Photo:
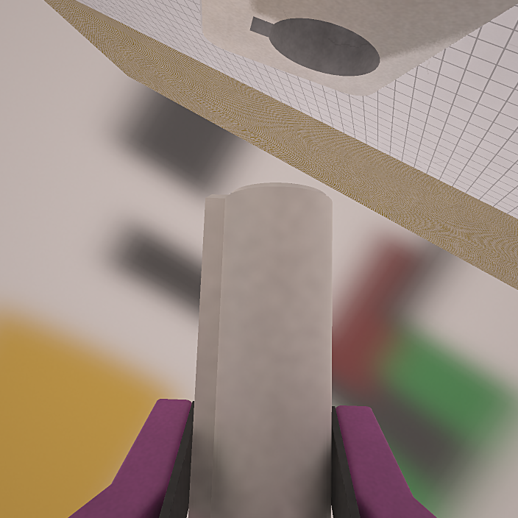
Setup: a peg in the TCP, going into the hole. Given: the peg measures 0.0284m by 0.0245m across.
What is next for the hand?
Swing the peg's rear end 15° left and 15° farther from the camera, pivoting on its leading end. Turn it 11° clockwise, as seen from its rear end. Then slide it straight in.
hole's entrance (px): [323, 50]
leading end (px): [278, 198]
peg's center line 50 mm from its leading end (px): [272, 428]
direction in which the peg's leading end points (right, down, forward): [0.03, -0.99, 0.15]
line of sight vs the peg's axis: 73°
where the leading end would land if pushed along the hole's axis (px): [322, 50]
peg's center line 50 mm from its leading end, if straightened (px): [218, 398]
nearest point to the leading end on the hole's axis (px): [278, 198]
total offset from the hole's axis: 0.2 mm
